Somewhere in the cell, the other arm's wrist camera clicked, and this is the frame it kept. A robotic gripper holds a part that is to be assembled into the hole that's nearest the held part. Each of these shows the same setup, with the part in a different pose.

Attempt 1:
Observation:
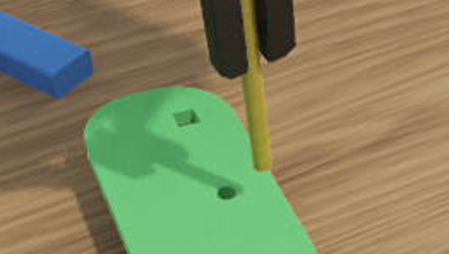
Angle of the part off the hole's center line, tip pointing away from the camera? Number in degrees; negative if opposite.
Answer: 6.8
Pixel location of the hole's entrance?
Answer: (226, 192)

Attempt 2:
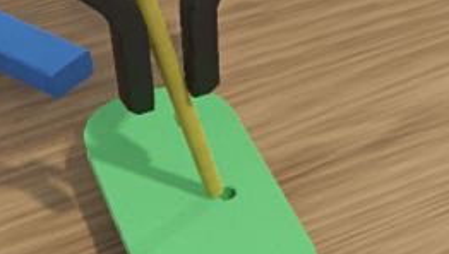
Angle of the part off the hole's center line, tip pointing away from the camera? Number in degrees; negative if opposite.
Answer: 5.4
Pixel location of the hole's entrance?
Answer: (226, 192)

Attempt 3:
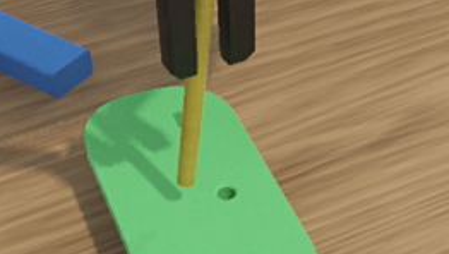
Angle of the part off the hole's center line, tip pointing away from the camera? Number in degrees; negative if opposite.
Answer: -2.8
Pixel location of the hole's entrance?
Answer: (226, 192)
